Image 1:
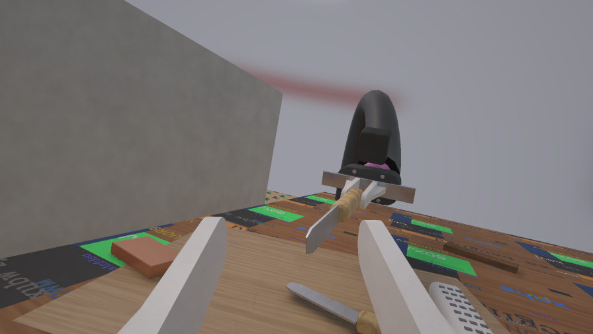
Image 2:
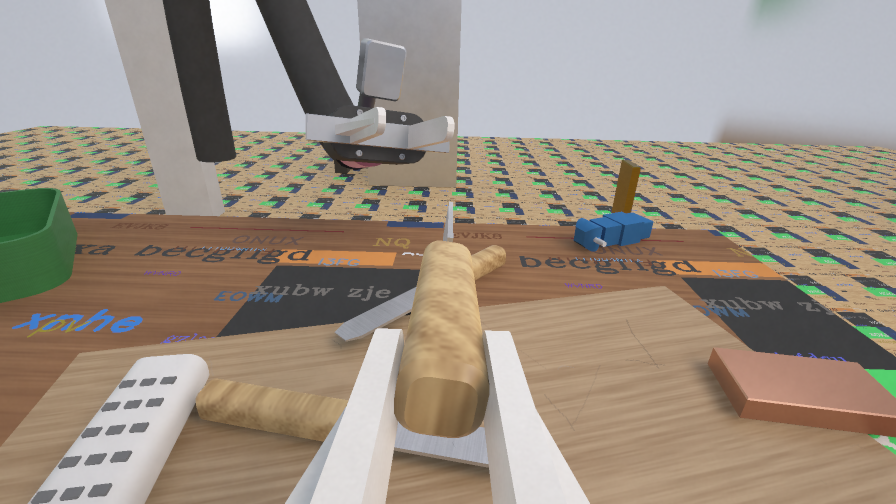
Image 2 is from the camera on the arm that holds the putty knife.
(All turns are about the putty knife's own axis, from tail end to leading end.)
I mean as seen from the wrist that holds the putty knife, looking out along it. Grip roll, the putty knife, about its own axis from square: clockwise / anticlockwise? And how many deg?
clockwise, 8 degrees
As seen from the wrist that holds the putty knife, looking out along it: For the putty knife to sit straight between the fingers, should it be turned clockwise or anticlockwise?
anticlockwise
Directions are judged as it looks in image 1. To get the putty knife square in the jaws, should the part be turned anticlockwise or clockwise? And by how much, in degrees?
clockwise, 8 degrees
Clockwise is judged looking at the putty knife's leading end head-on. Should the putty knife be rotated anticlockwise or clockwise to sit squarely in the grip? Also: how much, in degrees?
clockwise, 8 degrees
